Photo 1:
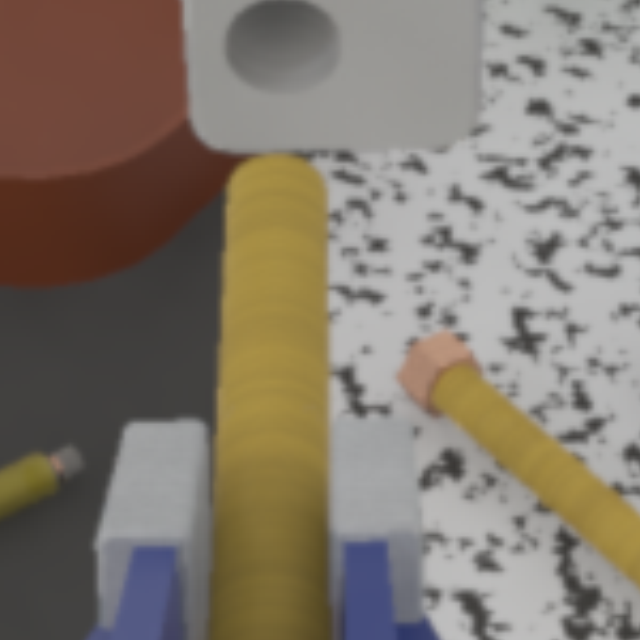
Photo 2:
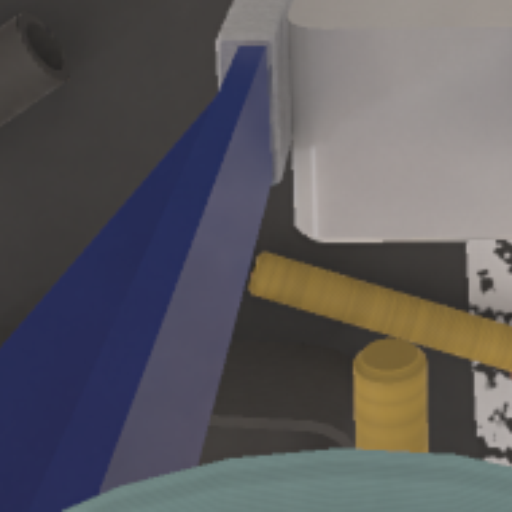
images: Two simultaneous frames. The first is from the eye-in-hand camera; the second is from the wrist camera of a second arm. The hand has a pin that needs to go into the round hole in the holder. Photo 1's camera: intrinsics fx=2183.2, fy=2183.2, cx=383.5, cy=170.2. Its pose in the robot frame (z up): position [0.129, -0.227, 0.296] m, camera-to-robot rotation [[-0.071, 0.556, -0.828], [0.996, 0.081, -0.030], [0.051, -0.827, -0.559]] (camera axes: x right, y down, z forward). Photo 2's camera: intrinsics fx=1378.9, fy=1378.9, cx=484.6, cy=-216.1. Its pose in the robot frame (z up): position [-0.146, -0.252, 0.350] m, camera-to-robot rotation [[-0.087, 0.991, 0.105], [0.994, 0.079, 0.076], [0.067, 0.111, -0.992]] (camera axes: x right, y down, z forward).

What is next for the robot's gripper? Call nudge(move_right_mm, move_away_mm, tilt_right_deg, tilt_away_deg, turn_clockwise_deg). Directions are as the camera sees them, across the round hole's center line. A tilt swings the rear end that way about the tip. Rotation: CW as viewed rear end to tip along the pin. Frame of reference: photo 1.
nudge(0.3, 0.4, 0, 0, 0)
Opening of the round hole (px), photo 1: (283,46)
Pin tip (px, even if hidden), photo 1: (277,186)
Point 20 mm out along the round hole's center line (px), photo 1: (281,157)
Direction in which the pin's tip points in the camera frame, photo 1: [-0.03, -0.61, 0.79]
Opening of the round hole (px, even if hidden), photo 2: (387,176)
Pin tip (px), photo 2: (389,354)
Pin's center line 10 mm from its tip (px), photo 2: (391,421)
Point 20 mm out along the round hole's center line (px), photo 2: (391,315)
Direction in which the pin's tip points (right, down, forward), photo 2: [-0.01, -0.99, -0.17]
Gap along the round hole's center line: 25.4 mm
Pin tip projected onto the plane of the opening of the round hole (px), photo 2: (385,178)
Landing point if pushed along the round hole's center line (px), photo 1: (280,43)
